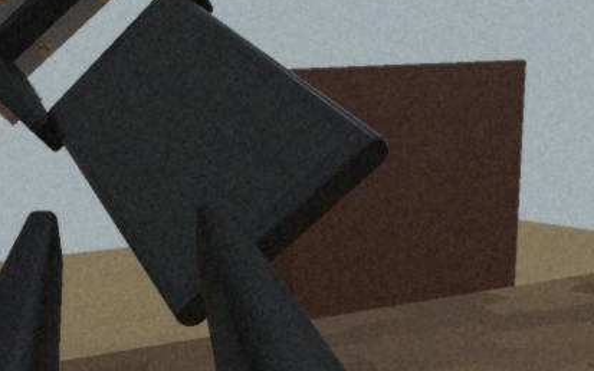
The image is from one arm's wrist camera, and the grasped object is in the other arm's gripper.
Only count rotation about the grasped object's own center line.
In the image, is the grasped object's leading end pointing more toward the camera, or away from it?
Toward

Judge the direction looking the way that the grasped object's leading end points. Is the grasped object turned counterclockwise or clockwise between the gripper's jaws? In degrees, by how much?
Clockwise, 5 degrees
